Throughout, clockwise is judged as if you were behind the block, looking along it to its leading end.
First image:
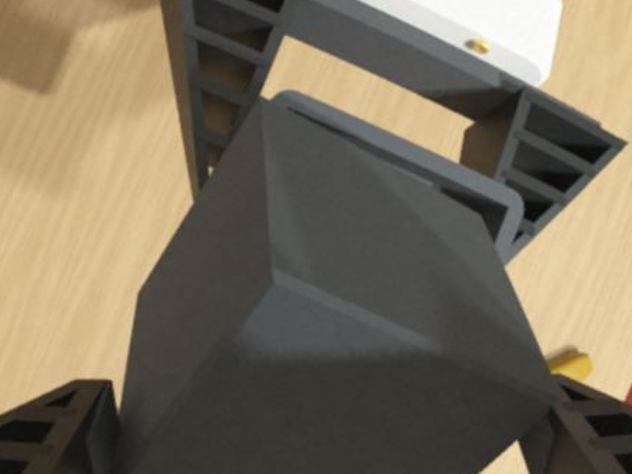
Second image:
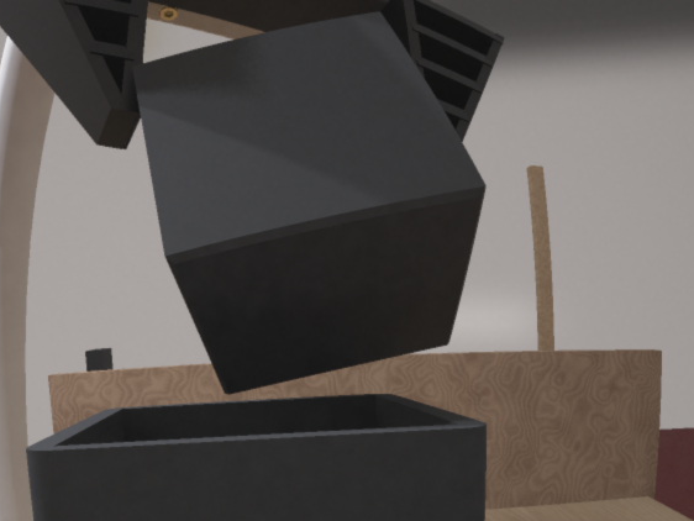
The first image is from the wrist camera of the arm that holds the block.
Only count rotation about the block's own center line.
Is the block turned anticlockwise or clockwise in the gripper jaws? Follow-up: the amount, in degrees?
32.7 deg clockwise

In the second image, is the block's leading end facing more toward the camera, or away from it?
Toward
